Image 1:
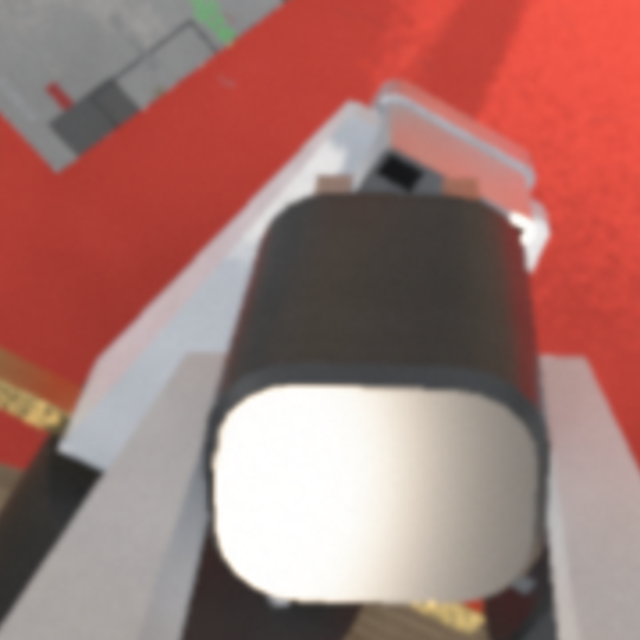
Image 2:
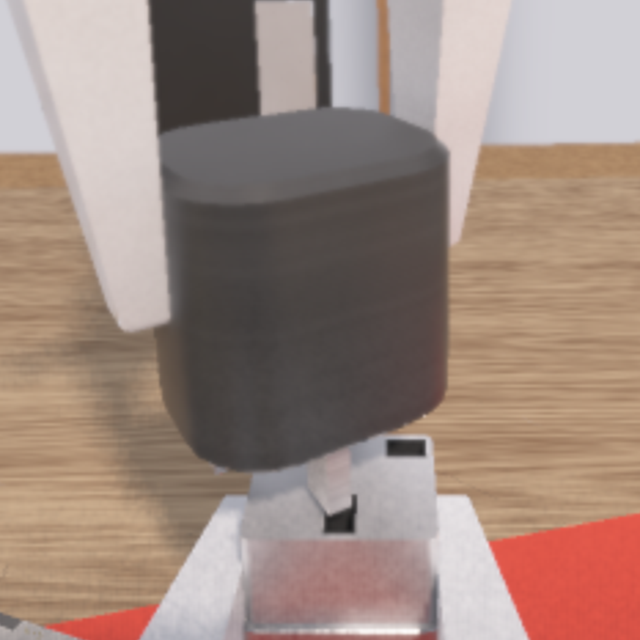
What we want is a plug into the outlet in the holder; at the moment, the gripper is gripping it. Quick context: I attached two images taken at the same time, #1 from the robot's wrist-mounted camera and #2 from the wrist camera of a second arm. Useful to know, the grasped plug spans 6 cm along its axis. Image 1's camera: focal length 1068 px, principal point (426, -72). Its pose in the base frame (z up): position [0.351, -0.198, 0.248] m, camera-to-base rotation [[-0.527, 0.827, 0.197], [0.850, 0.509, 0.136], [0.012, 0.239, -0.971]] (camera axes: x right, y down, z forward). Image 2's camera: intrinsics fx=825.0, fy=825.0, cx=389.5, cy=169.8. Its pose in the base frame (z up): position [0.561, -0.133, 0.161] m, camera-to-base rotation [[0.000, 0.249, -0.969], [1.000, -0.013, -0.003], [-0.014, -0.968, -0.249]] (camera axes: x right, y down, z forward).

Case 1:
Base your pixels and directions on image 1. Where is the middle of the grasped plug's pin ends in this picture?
(397, 231)
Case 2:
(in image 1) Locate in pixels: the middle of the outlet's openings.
(424, 240)
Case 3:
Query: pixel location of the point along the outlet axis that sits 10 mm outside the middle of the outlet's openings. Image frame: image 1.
(423, 274)
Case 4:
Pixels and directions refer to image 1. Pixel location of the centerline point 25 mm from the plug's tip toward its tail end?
(390, 321)
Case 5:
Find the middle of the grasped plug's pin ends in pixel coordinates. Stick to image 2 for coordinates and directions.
(309, 473)
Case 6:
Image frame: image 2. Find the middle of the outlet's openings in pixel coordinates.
(343, 482)
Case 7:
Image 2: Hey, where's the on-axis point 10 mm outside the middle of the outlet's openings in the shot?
(342, 433)
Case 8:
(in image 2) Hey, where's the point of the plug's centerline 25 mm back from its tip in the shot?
(303, 345)
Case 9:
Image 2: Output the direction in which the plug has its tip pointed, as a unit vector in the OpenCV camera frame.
[0.01, 0.95, 0.31]
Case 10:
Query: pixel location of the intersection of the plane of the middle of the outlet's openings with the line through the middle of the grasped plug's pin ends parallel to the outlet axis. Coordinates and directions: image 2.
(309, 482)
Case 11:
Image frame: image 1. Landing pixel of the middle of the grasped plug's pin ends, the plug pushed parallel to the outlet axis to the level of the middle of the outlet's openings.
(397, 225)
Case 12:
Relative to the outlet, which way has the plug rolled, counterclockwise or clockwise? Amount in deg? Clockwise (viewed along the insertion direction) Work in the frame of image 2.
30.8° counterclockwise
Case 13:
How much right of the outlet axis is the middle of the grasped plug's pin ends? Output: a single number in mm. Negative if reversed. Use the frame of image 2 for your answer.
-5.7
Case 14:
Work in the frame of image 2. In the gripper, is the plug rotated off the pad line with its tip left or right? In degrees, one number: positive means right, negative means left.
0.0
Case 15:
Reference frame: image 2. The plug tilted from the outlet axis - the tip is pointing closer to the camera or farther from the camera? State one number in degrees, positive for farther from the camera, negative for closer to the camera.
-0.6
